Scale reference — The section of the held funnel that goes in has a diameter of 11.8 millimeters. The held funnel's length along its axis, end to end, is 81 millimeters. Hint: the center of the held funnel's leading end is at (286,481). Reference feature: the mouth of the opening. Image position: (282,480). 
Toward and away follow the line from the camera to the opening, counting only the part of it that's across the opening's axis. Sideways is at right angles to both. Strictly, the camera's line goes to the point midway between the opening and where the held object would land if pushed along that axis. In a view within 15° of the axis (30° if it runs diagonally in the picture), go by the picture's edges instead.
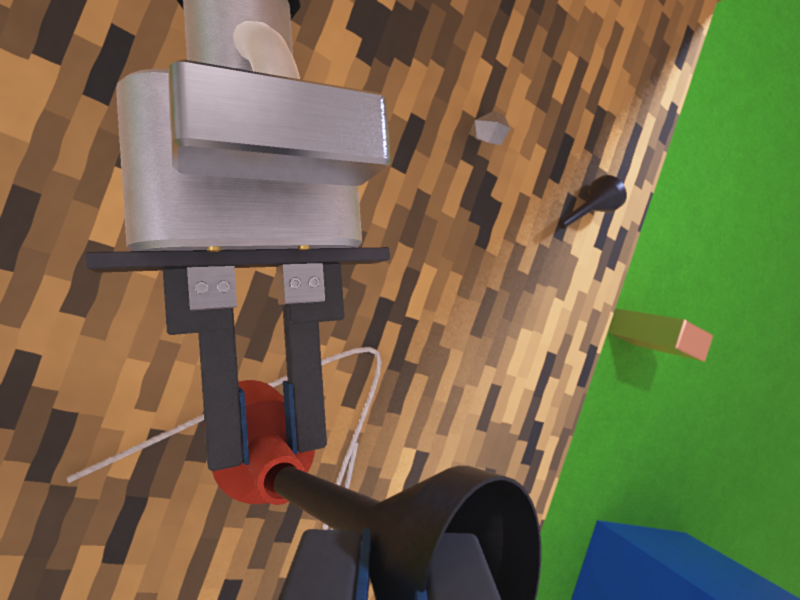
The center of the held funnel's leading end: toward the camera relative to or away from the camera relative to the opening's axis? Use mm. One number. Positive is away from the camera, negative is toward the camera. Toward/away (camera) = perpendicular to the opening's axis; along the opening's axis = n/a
-5

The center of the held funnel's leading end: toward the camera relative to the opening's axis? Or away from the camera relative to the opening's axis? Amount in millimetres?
toward, 5 mm

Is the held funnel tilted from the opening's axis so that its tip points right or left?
left

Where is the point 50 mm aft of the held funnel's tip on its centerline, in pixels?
(387,531)

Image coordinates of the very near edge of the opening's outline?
(273,466)

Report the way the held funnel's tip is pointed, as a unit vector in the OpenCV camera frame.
[-0.69, 0.05, 0.73]

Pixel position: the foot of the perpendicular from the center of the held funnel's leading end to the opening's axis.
(291,496)

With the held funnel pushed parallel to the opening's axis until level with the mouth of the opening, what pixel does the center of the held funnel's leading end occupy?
(277,466)

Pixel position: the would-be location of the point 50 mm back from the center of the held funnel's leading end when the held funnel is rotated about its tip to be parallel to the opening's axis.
(331,555)
